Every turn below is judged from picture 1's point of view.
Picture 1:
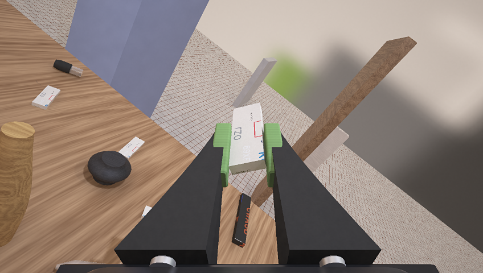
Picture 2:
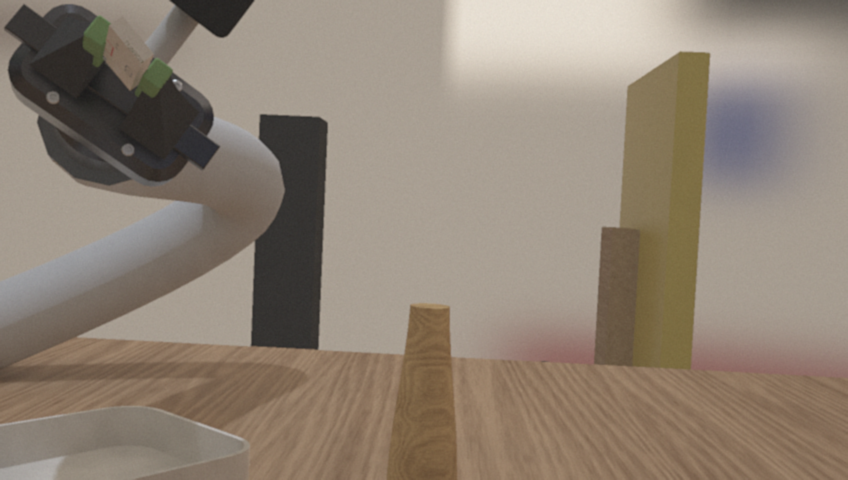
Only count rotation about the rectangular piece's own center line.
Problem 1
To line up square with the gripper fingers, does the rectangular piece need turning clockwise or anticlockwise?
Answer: clockwise
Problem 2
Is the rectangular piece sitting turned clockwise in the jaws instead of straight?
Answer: no
